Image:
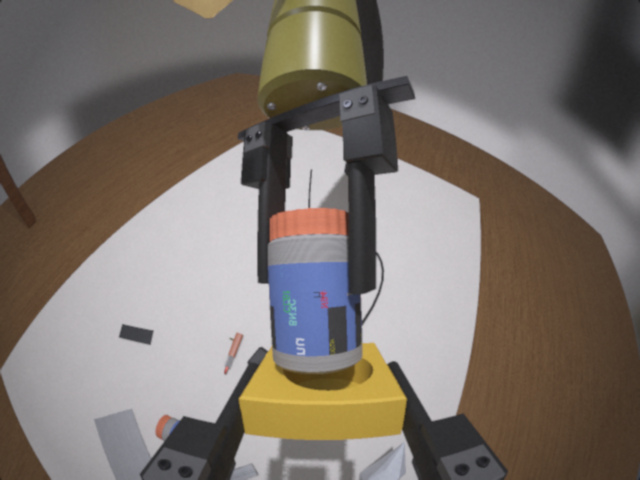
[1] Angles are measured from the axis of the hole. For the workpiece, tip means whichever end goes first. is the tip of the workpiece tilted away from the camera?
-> no
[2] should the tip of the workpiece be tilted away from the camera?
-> yes
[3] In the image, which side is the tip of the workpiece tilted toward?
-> Right
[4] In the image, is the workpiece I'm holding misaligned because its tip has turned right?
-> Yes
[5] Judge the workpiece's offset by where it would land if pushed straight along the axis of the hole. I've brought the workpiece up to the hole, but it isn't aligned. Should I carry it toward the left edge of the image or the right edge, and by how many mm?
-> The right edge, 5.6 mm
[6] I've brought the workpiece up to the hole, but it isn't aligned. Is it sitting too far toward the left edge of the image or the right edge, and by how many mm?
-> The left edge, 5.6 mm
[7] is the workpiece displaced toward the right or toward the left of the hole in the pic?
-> toward the left
